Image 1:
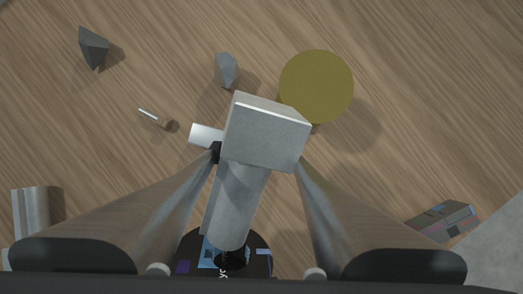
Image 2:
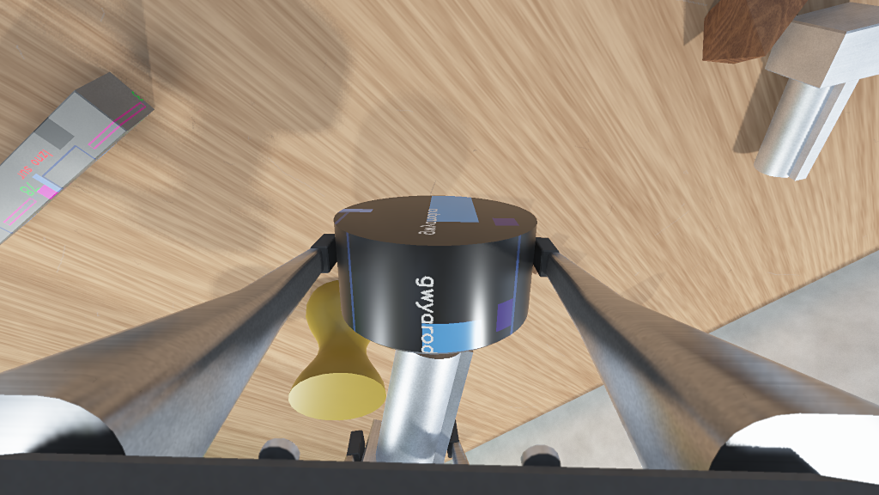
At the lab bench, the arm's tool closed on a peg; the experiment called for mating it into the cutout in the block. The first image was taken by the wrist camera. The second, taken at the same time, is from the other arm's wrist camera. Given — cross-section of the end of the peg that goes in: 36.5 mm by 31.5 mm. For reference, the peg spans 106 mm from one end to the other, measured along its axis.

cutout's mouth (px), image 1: [231, 253]
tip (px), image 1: [226, 234]
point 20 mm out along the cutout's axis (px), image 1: [233, 234]
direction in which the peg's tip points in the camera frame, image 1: [-0.31, 0.89, 0.34]
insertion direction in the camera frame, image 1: [-0.12, 0.93, 0.35]
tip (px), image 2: [431, 339]
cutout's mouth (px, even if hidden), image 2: [419, 300]
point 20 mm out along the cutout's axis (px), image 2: [419, 337]
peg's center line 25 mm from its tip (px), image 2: [421, 381]
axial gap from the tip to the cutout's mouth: 20.3 mm
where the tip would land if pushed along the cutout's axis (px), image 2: [431, 301]
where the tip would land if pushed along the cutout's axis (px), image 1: [224, 254]
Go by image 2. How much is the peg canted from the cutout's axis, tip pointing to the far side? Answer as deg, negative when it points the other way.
1
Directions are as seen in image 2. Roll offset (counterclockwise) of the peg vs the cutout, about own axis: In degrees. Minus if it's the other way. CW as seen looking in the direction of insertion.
2
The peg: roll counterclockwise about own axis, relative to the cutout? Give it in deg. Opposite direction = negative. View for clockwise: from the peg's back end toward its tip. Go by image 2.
2
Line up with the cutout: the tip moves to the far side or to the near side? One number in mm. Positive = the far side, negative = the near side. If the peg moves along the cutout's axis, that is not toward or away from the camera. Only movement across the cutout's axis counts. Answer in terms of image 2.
0.7
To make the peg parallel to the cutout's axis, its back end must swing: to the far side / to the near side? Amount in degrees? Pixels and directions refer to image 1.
1 degree to the far side
